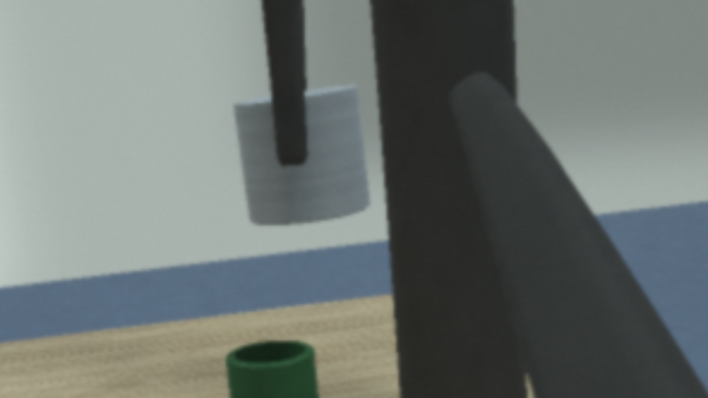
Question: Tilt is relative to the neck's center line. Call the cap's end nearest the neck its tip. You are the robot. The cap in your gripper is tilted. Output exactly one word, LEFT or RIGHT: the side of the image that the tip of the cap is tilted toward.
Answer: RIGHT

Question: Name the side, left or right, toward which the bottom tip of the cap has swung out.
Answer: right

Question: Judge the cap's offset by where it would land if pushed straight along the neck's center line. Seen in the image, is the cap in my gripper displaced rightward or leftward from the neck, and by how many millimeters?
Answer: Rightward, 8.6 mm

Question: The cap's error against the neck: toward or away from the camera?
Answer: Away

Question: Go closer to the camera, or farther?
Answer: Closer.

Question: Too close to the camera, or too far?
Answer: Too far.
